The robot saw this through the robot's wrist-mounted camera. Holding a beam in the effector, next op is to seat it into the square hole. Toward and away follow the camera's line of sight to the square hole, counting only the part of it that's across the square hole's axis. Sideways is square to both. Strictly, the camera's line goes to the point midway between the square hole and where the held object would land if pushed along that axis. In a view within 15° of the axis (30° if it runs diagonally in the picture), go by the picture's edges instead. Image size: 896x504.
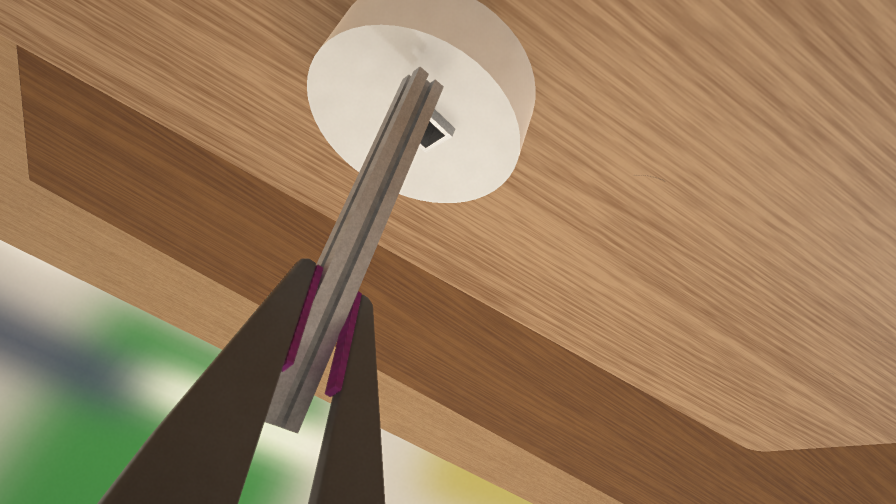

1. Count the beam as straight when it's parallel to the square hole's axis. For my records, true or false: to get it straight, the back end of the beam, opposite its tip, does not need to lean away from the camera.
True
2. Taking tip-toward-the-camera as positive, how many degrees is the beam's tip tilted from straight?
9 degrees
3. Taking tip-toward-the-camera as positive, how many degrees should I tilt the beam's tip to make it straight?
-9 degrees
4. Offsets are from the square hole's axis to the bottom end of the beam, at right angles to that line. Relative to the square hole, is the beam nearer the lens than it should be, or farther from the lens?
Nearer
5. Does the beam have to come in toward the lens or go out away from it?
out
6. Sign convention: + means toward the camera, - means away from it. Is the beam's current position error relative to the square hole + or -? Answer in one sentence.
The error is +.
